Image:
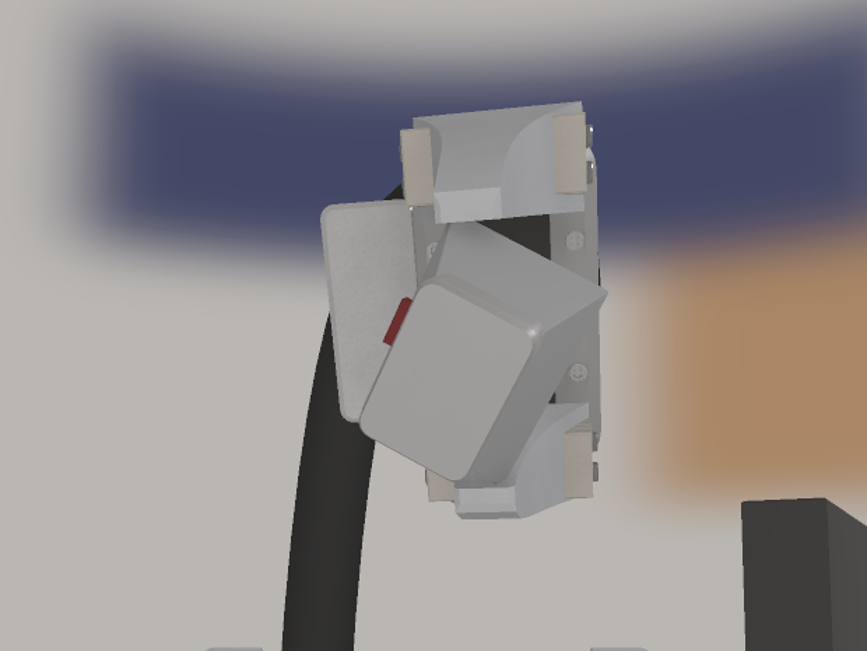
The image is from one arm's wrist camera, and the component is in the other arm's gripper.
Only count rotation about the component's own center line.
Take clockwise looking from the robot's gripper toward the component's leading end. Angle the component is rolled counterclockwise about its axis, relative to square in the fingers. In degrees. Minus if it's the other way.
30.2
